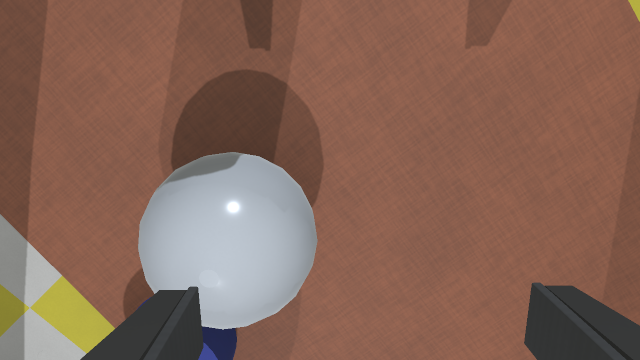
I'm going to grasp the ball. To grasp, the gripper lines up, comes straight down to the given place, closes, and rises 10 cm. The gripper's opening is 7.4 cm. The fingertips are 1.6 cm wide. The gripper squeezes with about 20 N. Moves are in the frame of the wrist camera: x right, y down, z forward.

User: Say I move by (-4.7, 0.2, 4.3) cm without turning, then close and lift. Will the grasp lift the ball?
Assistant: No.

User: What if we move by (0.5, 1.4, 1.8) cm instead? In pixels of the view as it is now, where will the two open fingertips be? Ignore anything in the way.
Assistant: (239, 344) and (509, 341)

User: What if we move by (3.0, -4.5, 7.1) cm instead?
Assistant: (328, 146) and (509, 144)

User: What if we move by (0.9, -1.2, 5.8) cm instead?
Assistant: (271, 232) and (469, 229)

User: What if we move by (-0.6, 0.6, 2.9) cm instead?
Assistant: (210, 302) and (457, 299)

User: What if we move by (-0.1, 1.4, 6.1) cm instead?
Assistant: (246, 299) and (440, 297)

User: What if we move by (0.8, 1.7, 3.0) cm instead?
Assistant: (257, 337) and (500, 334)

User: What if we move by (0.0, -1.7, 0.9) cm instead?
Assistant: (211, 235) and (508, 231)

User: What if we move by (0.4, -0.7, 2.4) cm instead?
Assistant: (241, 264) and (497, 261)
